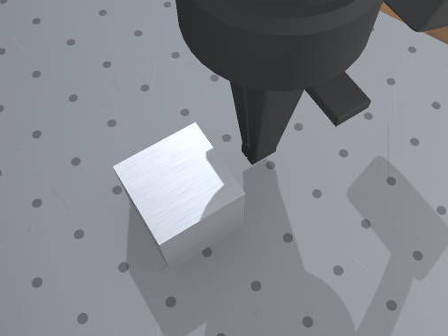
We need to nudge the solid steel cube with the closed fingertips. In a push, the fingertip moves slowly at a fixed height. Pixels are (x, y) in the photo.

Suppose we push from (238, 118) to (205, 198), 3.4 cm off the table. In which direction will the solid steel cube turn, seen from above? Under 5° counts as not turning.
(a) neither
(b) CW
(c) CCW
b
